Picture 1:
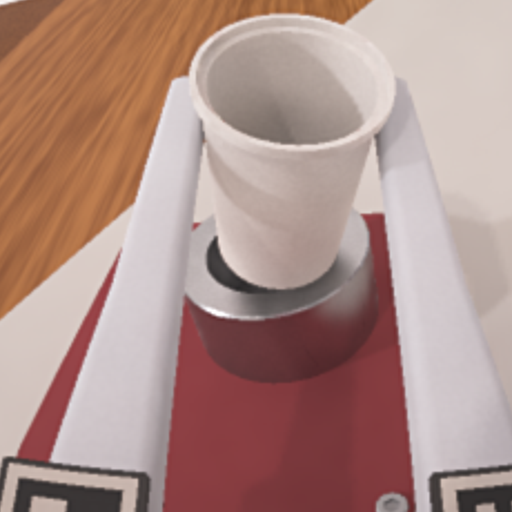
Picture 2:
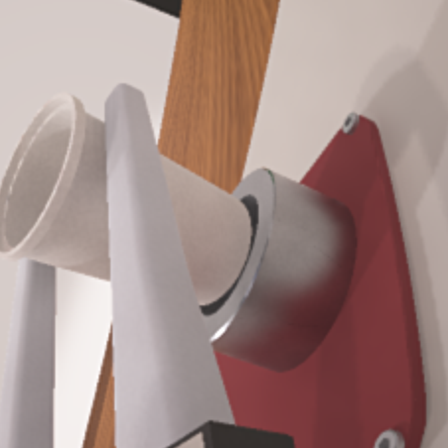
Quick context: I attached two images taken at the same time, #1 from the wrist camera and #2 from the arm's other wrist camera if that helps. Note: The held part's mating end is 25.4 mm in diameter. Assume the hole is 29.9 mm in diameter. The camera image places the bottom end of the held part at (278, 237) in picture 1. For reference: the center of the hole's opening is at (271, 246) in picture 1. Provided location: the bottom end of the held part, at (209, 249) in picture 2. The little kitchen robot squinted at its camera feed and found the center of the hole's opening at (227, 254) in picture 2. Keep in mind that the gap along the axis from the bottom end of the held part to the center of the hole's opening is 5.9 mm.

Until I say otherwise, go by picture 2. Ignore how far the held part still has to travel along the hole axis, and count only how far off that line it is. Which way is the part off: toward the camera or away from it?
Toward the camera, 5.4 mm.

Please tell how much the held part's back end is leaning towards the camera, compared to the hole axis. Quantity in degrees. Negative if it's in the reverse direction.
21

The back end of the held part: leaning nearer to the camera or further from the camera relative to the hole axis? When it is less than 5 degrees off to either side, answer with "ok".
nearer
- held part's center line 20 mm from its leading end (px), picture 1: (284, 175)
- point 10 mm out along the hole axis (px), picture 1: (261, 211)
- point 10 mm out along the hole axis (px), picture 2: (188, 239)
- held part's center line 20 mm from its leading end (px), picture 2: (137, 219)
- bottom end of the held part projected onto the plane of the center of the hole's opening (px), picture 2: (233, 259)
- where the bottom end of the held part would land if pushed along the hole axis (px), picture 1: (284, 258)
